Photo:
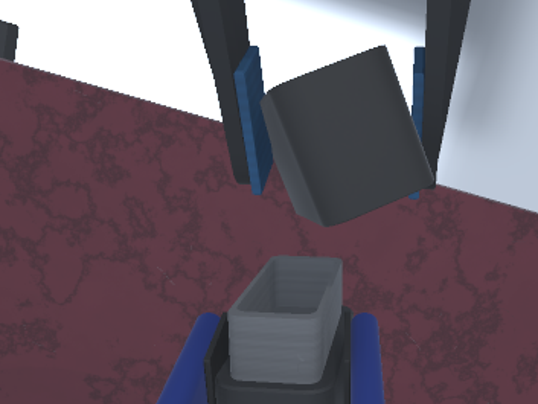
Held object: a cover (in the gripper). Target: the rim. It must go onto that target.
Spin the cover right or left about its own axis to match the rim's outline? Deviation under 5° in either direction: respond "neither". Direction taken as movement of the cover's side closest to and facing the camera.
left
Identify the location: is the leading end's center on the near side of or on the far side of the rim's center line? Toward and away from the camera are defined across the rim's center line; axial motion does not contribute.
far side
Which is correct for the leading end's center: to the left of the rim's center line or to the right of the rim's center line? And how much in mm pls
16 mm right
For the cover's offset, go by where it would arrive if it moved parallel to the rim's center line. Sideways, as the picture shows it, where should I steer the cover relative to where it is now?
Further left
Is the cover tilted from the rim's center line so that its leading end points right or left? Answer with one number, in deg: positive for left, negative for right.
-21.7
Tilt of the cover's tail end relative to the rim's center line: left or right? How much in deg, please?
21.7° left
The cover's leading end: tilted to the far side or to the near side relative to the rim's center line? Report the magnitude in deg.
4.2° to the near side
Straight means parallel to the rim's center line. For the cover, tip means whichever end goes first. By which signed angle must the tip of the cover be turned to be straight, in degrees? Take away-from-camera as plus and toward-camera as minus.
+4.2°
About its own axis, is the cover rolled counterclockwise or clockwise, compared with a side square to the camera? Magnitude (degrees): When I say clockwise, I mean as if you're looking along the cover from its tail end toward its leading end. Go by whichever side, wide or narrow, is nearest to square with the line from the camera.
11.4° counterclockwise
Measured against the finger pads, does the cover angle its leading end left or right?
right
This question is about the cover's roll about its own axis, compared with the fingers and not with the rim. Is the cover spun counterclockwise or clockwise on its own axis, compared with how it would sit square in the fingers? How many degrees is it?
19.4° counterclockwise
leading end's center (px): [356, 199]
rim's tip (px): [292, 282]
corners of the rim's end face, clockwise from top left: [272, 255], [343, 257], [318, 319], [224, 315]
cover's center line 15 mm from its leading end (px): [334, 142]
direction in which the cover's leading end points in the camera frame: [0.36, 0.91, 0.20]
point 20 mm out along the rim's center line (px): [291, 201]
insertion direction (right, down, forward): [-0.01, 0.96, 0.27]
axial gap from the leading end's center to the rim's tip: 20 mm
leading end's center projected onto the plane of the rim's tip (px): [355, 275]
